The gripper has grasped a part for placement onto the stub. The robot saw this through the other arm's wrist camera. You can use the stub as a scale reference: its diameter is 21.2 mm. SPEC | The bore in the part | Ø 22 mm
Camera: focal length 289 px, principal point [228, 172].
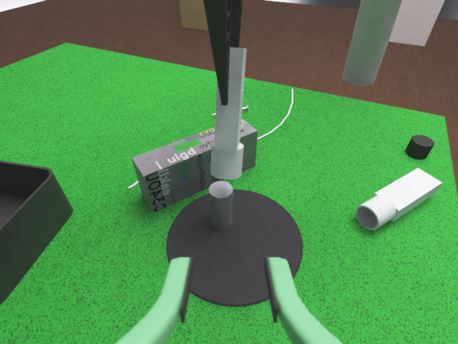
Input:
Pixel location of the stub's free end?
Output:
[220, 189]
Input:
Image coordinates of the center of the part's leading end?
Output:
[226, 173]
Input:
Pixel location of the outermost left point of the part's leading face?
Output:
[210, 173]
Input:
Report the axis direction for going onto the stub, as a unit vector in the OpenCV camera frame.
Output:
[0.00, 0.74, 0.67]
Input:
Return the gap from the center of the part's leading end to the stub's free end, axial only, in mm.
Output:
21 mm
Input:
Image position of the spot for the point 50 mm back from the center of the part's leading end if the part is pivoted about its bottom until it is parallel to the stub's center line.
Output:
[225, 122]
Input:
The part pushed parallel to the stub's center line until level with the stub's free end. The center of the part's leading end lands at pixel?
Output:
[226, 191]
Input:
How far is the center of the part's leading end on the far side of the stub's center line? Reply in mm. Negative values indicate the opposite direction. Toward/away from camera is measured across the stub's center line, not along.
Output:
-3
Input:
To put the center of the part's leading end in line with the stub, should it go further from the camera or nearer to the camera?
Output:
further
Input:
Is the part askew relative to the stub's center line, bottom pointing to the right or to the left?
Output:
left
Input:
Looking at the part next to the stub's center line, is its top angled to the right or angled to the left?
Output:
right
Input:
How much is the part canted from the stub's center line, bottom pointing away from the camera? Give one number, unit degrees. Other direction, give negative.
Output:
-20
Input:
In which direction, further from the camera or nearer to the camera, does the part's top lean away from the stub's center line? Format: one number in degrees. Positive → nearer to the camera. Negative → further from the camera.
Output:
-20
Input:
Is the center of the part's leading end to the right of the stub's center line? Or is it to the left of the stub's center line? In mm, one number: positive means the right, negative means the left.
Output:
+5
